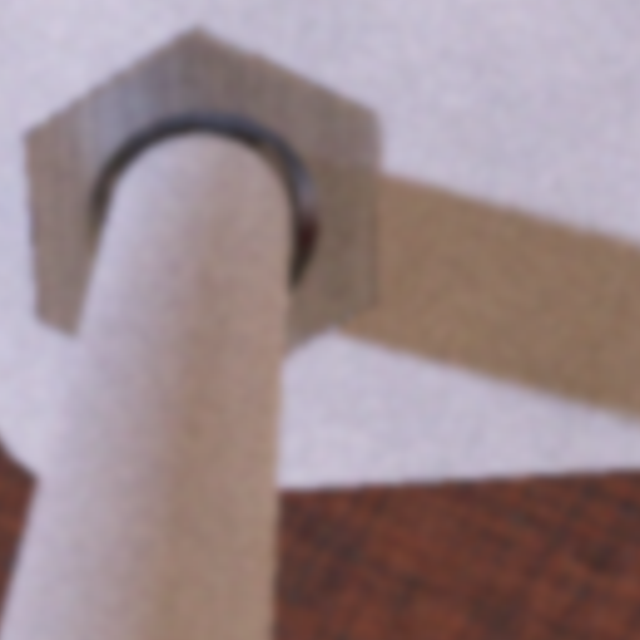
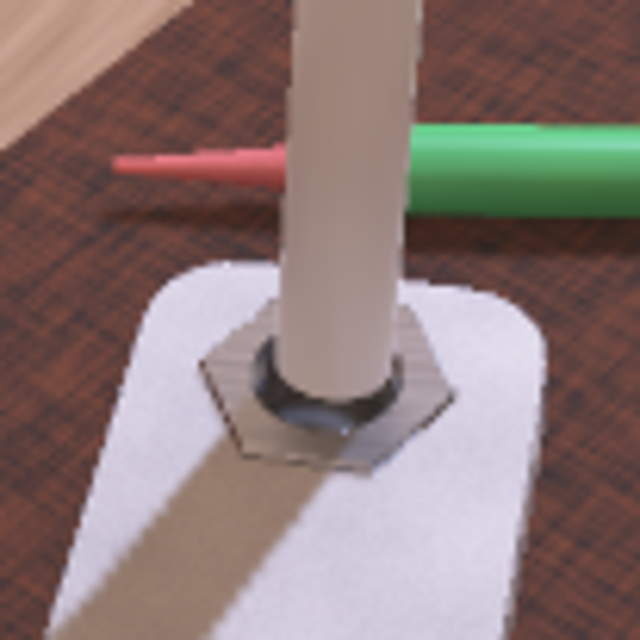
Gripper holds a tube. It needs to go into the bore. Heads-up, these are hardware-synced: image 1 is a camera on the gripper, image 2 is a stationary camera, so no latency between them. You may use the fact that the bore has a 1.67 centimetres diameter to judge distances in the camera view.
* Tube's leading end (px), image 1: [200, 222]
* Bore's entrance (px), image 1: [203, 222]
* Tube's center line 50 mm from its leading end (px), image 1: [167, 436]
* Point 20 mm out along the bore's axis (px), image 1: [217, 307]
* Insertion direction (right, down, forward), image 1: [-0.03, -0.42, 0.91]
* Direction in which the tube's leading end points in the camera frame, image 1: [0.07, -0.37, 0.93]
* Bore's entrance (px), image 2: [327, 374]
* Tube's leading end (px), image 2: [333, 360]
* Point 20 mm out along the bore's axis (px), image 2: [324, 261]
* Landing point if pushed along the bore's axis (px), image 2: [333, 373]
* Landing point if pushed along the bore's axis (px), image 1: [198, 213]

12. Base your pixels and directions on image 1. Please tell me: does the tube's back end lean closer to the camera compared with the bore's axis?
Yes

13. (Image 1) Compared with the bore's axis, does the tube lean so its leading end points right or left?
Right

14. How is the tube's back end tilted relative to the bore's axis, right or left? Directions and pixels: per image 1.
Left

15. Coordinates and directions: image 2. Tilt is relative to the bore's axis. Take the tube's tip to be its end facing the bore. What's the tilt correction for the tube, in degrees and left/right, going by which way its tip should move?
4° right

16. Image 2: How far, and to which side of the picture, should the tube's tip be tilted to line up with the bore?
4° to the right

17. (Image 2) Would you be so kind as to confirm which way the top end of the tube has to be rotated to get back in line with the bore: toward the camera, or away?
Toward

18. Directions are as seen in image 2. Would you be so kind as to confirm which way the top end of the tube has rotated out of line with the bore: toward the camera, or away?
Away

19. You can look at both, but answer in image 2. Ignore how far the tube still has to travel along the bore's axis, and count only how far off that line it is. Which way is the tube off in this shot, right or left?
It's off to the right.

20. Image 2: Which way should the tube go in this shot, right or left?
It should go left.
